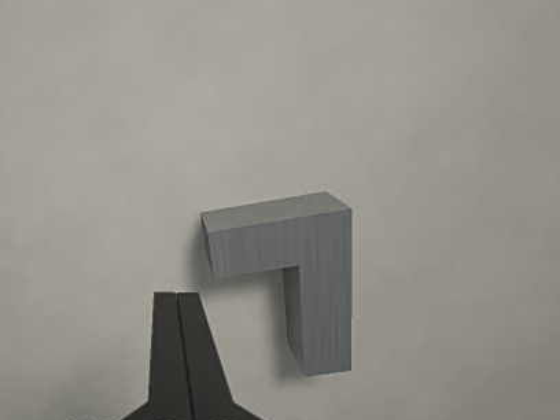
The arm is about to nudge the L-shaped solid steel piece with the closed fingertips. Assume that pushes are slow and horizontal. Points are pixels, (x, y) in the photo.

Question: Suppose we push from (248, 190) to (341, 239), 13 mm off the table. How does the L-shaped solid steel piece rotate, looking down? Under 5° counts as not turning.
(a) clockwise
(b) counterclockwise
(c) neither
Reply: a

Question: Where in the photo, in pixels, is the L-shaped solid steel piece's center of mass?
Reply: (295, 271)

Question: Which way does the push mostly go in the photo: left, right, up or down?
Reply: right
